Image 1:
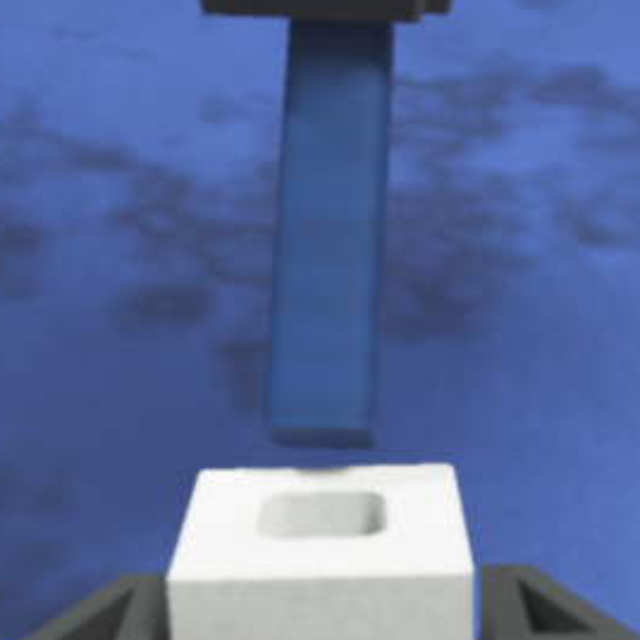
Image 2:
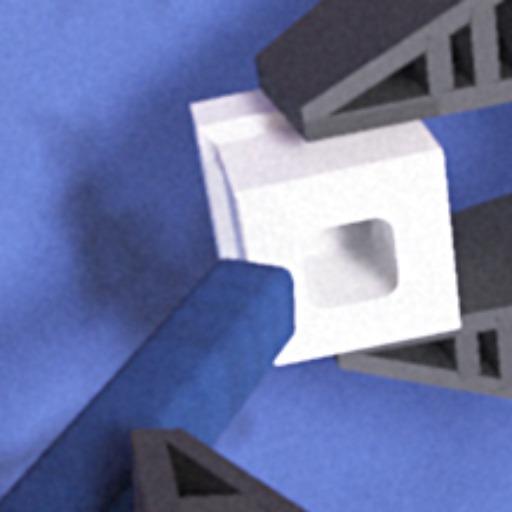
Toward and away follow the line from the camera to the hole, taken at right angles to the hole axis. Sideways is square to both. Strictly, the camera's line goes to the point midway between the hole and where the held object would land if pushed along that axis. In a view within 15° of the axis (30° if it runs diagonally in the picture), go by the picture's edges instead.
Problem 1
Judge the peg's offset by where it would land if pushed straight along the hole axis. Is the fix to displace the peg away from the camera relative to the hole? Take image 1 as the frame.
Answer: No
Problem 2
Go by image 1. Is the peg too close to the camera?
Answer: No.
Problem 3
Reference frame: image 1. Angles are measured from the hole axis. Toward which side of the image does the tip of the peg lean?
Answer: Left
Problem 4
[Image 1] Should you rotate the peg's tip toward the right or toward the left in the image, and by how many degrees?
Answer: Toward the right, 5°
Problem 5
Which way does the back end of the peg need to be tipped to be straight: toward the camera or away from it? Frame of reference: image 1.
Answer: The back end needs to be tipped toward the camera.
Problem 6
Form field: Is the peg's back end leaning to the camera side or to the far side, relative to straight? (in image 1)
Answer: The back end leans 30° to the far side.
